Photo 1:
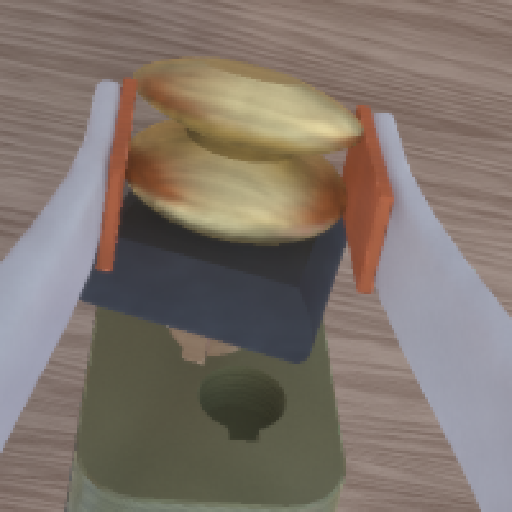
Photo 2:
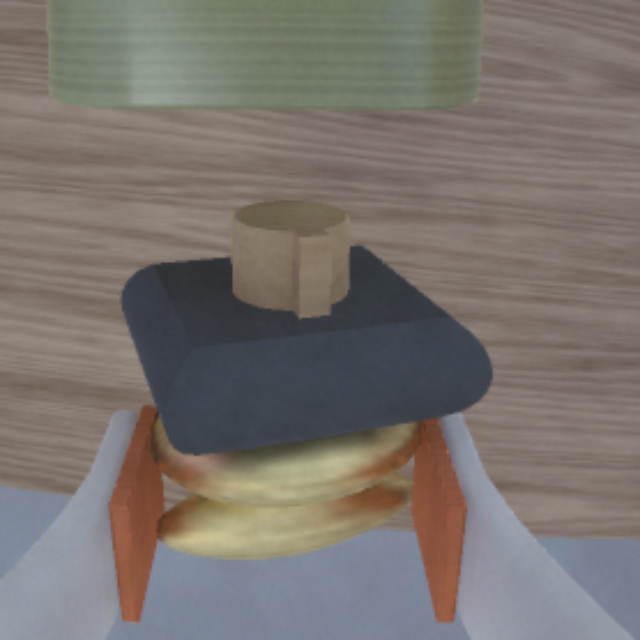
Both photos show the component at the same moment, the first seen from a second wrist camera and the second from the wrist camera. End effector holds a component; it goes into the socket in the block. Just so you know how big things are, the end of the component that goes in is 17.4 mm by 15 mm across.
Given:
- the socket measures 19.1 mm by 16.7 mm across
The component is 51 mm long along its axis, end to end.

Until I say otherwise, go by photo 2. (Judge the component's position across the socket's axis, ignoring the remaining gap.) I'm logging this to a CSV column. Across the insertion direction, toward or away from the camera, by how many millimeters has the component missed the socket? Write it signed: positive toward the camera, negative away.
2.8
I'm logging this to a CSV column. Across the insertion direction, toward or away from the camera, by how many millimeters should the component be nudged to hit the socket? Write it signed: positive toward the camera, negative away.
-2.8
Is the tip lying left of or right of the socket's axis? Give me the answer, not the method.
right
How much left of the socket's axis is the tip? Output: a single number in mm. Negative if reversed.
-8.5
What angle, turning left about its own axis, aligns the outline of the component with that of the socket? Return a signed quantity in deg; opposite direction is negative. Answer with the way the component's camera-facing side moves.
17
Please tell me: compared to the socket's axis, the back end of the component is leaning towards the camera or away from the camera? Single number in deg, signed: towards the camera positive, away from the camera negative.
0
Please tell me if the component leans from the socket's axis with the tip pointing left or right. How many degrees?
0 degrees
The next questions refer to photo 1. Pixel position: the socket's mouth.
[242, 397]
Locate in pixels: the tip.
[209, 327]
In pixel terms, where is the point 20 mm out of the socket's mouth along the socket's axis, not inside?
[258, 309]
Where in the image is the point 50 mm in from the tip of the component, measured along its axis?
[251, 77]
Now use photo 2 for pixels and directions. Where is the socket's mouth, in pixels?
[223, 78]
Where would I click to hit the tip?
[290, 214]
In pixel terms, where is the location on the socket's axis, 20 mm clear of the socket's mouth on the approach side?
[224, 231]
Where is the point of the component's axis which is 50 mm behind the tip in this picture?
[289, 539]
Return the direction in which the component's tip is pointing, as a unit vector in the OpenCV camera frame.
[0.02, -0.95, -0.30]
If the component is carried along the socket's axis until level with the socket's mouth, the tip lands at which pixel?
[292, 81]
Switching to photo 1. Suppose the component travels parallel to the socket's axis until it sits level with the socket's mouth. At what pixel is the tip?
[196, 403]
